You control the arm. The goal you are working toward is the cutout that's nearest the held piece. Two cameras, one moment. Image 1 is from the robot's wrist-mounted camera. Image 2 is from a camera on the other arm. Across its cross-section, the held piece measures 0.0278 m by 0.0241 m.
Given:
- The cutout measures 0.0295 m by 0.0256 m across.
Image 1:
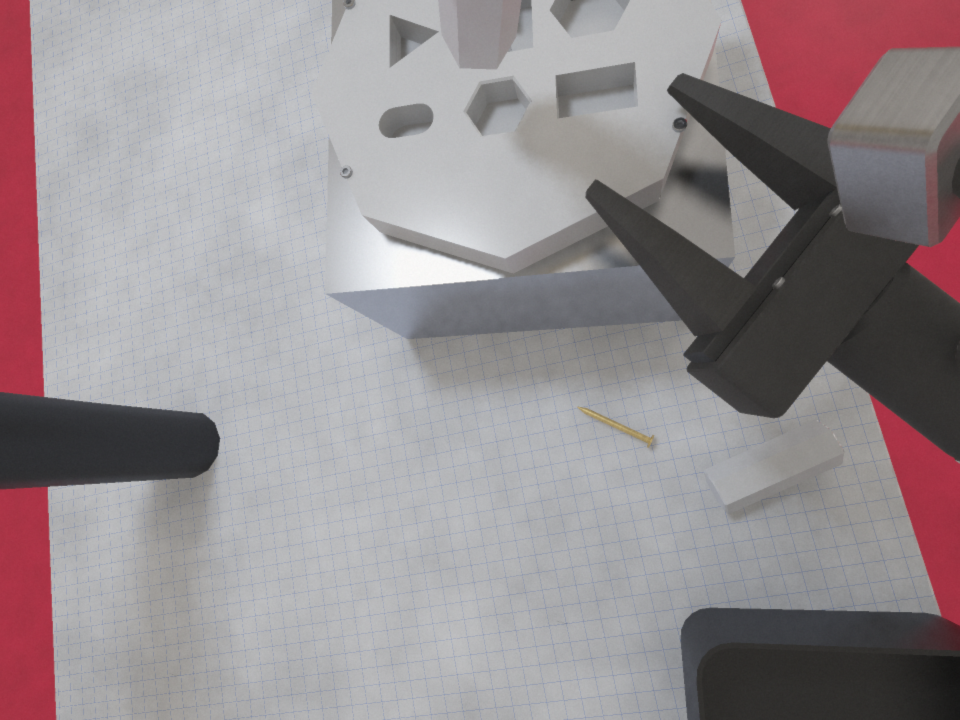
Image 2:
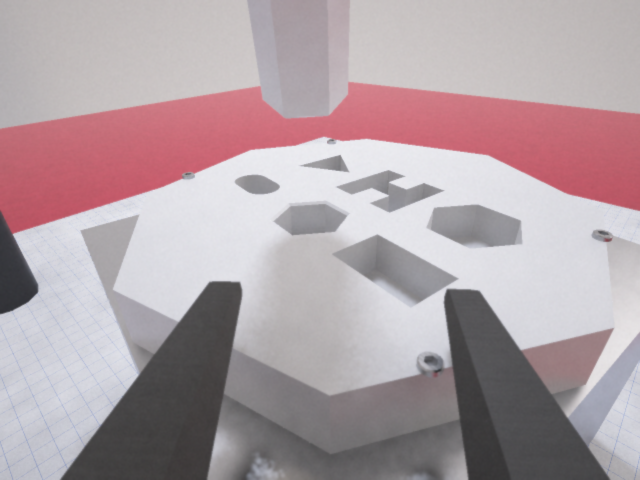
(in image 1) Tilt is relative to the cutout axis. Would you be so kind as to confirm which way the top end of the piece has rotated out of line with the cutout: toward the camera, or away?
Toward

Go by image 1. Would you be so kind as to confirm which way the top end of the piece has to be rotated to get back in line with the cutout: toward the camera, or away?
Away

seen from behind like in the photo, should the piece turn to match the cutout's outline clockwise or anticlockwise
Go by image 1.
anticlockwise

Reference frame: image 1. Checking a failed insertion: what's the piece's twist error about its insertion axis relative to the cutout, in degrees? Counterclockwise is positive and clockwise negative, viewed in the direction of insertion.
-4°

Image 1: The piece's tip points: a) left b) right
a

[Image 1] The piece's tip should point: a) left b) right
b

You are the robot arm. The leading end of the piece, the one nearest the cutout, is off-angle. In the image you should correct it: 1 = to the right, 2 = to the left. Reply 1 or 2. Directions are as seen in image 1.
1

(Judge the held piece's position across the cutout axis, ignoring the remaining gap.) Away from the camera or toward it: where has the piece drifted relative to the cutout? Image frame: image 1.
Toward it

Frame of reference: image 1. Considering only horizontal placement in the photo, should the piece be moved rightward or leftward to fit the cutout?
It should be moved leftward.
